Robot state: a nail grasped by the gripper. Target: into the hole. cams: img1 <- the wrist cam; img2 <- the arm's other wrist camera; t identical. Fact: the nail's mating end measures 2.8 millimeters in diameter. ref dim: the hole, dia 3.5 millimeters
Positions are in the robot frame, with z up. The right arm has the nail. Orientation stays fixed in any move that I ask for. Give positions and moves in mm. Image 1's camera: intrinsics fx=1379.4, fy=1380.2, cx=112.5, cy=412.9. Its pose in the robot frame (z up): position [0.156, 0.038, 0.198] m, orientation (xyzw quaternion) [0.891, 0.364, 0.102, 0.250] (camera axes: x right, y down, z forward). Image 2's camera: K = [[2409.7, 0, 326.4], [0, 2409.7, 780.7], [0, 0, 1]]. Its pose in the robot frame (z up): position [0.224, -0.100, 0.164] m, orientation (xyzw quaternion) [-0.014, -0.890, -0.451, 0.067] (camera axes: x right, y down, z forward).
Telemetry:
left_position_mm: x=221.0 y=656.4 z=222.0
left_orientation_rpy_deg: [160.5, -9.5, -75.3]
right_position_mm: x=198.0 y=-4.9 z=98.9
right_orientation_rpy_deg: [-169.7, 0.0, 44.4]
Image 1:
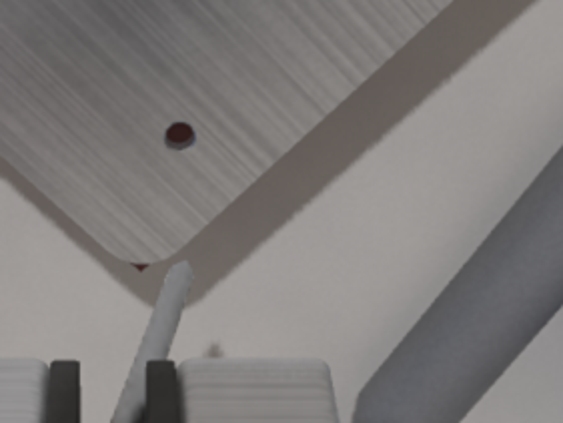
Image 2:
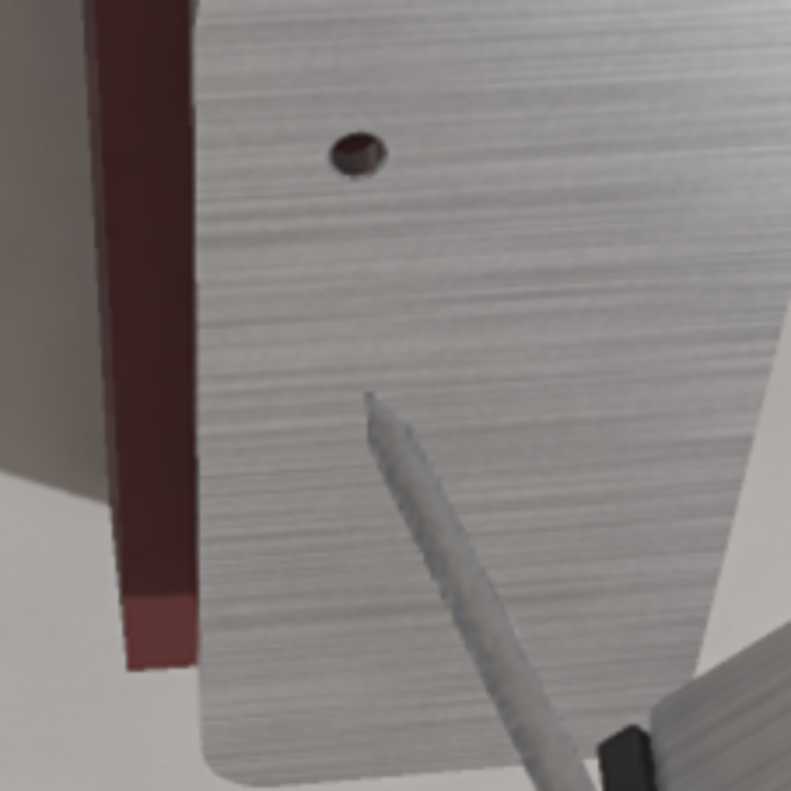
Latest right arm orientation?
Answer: [-169.7, 0.0, 44.4]
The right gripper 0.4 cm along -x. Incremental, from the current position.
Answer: x=-4.0 y=0.0 z=0.0
